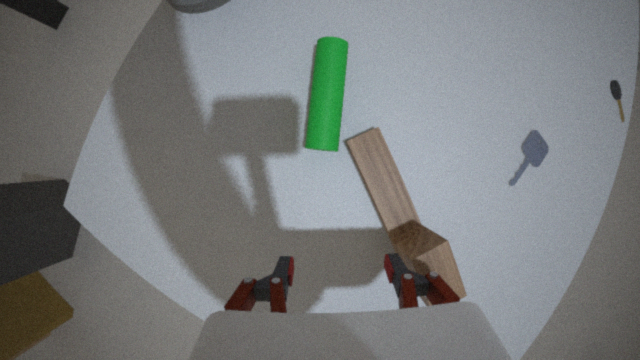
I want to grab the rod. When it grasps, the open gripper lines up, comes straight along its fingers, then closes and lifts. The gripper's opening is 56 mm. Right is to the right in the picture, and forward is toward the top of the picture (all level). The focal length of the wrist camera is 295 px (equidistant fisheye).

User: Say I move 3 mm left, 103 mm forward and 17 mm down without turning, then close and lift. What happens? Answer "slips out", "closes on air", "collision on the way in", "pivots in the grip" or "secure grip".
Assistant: closes on air

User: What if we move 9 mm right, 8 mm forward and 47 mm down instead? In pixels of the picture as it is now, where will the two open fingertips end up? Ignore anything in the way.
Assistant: (311, 232) and (383, 230)

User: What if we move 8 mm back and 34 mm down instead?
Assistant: (298, 258) and (374, 256)
